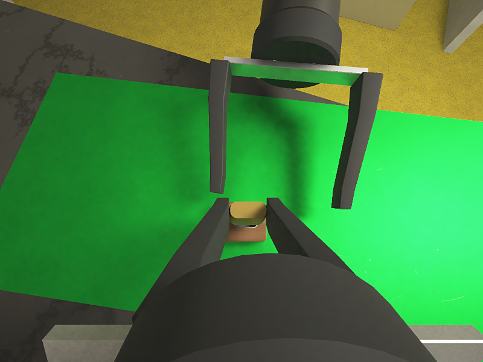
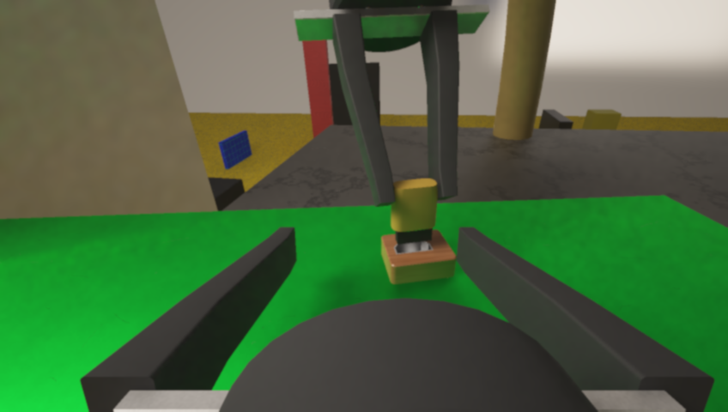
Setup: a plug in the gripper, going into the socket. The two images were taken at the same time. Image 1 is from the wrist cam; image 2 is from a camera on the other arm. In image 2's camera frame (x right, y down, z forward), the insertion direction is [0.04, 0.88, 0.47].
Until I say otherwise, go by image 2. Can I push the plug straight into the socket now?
Yes. It's lined up and straight, so push it straight in.
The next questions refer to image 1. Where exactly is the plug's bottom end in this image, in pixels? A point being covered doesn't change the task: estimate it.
[246, 219]
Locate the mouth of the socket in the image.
[245, 220]
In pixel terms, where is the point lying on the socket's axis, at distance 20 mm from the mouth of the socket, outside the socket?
[246, 216]
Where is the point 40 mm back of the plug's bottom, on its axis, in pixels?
[248, 209]
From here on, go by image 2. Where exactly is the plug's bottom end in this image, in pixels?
[412, 238]
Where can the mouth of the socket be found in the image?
[412, 246]
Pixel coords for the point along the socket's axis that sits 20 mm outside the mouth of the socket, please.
[413, 221]
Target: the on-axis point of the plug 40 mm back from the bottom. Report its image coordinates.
[414, 184]
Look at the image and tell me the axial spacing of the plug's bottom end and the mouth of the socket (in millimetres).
7.0 mm
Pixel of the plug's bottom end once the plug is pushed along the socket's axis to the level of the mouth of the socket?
[412, 246]
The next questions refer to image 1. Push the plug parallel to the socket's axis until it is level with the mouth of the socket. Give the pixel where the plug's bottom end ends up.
[246, 220]
